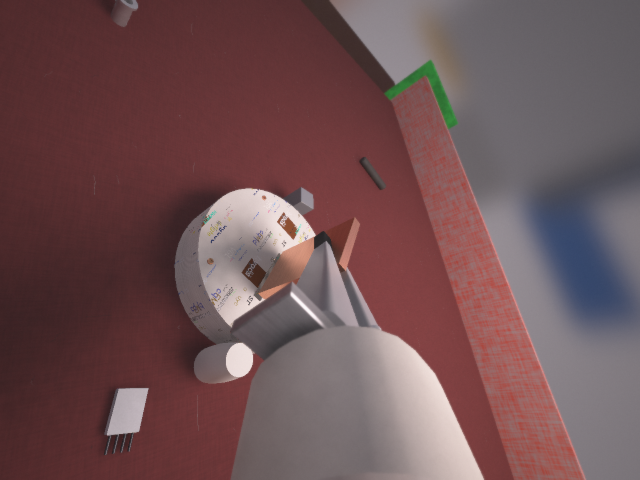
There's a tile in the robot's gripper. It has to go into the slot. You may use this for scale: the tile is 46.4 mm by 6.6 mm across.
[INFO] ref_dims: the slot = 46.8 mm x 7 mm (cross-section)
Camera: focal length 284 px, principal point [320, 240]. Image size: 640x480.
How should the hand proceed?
It's lined up and straight, so push it straight in.

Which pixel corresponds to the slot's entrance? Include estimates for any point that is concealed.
[270, 275]

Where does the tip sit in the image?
[274, 273]

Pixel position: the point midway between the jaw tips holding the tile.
[329, 246]

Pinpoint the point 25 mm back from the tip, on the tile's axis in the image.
[296, 264]

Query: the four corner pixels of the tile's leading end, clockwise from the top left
[282, 251], [287, 257], [264, 299], [258, 293]

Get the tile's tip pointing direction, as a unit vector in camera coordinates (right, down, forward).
[-0.74, 0.34, 0.57]

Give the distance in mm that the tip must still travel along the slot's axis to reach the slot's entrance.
4.8 mm

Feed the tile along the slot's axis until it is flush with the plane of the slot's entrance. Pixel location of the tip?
[270, 275]
